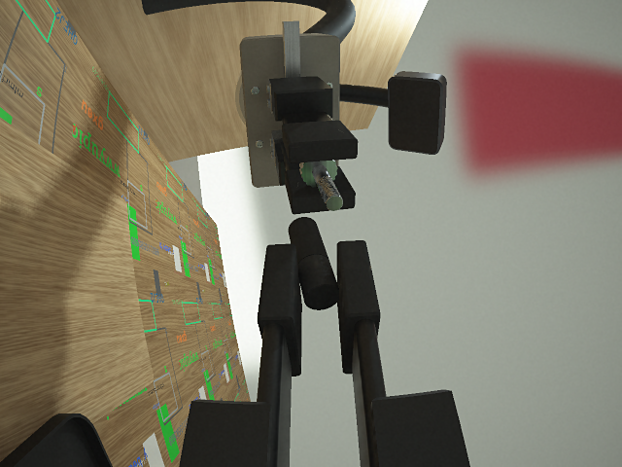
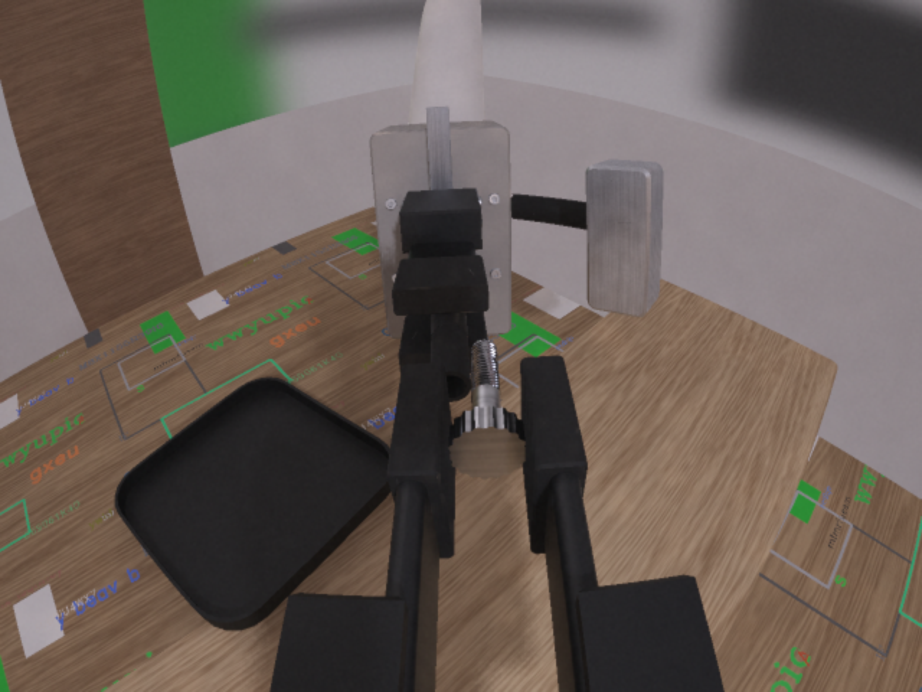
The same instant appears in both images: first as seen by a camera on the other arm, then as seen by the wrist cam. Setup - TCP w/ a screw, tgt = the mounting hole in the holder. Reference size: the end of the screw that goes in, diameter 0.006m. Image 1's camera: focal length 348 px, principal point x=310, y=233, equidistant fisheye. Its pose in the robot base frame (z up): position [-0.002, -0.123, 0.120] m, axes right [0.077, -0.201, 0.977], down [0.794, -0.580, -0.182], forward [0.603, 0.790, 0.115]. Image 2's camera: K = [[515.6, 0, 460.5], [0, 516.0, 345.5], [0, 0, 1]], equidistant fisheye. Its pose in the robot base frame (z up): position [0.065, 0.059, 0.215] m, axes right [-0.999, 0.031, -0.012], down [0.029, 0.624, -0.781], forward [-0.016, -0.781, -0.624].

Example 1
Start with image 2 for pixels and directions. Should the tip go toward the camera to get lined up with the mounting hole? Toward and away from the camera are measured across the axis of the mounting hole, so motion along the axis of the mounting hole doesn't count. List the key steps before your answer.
Image 2: tip at x=484, y=349, mounting hole at x=450, y=387
Image 1: tip at x=334, y=203, mounting hole at x=302, y=229
Let g be the gap along the axis, d the offset away from image 2's camera, and s the offset to the right in image 2
s ≈ 8.2 mm
In image 2 it looks -8.2 mm out along the axis: 0.67 g + 0.74 d - 0.04 s = -8.2
In image 1 it looks 12.1 mm across the axis (right is positive): -0.98 d + 0.17 s = 12.1
Solving: g = 0.3 mm, d = -10.9 mm
So: no

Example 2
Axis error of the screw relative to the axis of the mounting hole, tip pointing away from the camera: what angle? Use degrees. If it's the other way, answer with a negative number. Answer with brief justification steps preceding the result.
If it were straight, the screw would be seen about 38° from end-on
It's seen about 37° from end-on
Its tail end leans 38 - 37 = 1° toward the camera, so its tip points away from the camera
So: 1

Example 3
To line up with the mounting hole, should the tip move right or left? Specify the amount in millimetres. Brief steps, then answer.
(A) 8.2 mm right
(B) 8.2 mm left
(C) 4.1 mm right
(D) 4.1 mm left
Tip at x=484, y=349, mounting hole at x=450, y=387
Gap along the axis ≈ 0.2 mm
Pushed straight in, it lands at x=484, y=349
Its miss has a component of 35.7 px right
Scale that way ≈ 4.33 px/mm
Offset = 35.7 / 4.33 = 8.2 mm
So: B

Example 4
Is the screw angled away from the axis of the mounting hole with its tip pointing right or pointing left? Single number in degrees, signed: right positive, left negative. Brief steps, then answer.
Tip at x=484, y=349
30 mm back along its center line: x=487, y=450
If it were straight, that would be at x=494, y=452
The difference has a component of 7.0 px left
At about 5.55 px/mm, that's 7.0 / 5.55 = 1.3 mm
Its tail end leans asin(1.3 / 30) = 2° that way, so its tip points right
So: 2
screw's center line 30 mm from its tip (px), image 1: x=317, y=167
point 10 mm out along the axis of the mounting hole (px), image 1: x=298, y=213
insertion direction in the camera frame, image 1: [0.18, 0.58, -0.79]
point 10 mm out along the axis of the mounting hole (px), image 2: x=451, y=417
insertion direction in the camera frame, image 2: [-0.03, -0.61, 0.79]
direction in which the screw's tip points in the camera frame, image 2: [0.01, -0.60, 0.80]
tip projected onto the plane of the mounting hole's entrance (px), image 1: x=334, y=203

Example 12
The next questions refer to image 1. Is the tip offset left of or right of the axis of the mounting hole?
right
